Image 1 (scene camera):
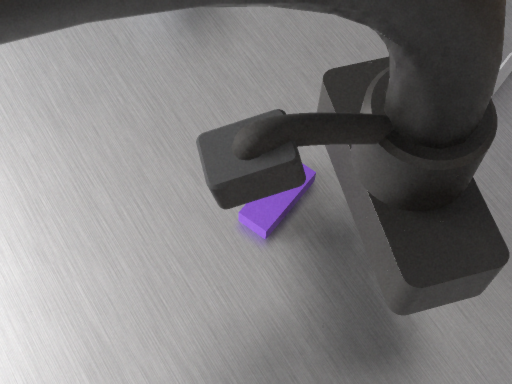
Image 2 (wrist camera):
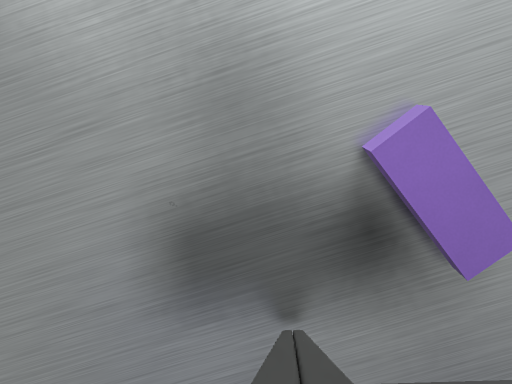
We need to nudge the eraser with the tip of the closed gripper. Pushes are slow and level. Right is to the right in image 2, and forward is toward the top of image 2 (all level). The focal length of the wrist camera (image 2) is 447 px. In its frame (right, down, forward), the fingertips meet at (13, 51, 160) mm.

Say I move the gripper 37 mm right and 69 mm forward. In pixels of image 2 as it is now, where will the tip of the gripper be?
(409, 140)

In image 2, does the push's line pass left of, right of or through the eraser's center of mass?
Left of it

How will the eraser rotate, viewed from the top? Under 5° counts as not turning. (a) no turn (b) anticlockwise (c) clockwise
c
